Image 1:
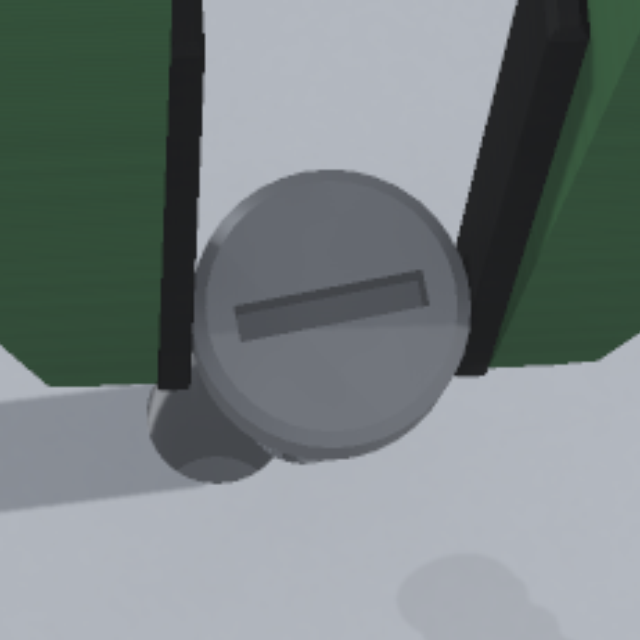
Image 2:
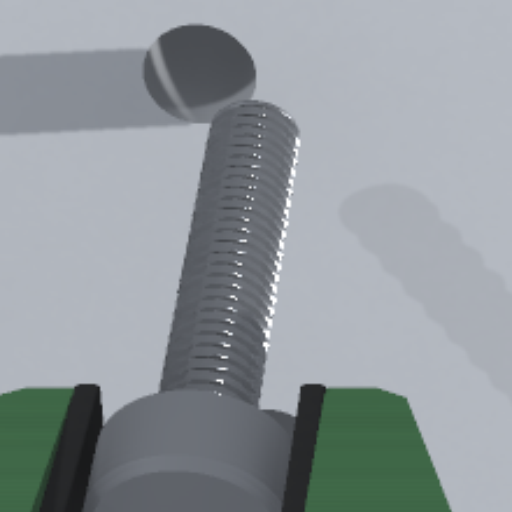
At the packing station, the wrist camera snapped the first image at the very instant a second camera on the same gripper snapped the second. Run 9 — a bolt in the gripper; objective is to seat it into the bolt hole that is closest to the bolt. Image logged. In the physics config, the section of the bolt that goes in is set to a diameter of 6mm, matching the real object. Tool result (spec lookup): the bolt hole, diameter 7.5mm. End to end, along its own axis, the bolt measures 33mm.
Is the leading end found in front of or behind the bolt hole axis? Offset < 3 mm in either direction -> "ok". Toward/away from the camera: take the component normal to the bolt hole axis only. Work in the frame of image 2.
ok
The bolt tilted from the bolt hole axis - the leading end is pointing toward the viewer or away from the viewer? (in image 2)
toward
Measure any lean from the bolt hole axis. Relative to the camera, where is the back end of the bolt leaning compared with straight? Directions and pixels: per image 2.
Away from the camera
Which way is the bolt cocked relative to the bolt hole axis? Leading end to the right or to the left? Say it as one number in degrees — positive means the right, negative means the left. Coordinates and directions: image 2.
-3
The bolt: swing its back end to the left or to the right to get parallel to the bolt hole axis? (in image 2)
left
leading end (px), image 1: [301, 407]
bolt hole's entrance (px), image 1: [217, 415]
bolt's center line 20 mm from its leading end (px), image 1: [317, 352]
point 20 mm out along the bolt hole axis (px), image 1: [217, 283]
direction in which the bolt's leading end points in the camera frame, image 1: [-0.01, 0.09, 1.00]
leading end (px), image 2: [255, 132]
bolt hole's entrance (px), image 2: [199, 74]
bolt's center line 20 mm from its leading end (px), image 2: [216, 357]
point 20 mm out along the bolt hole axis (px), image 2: [150, 238]
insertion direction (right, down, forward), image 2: [0.02, -0.49, 0.87]
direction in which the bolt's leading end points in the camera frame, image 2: [0.02, -0.64, 0.77]
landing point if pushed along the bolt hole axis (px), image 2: [264, 94]
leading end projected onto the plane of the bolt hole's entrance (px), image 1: [298, 437]
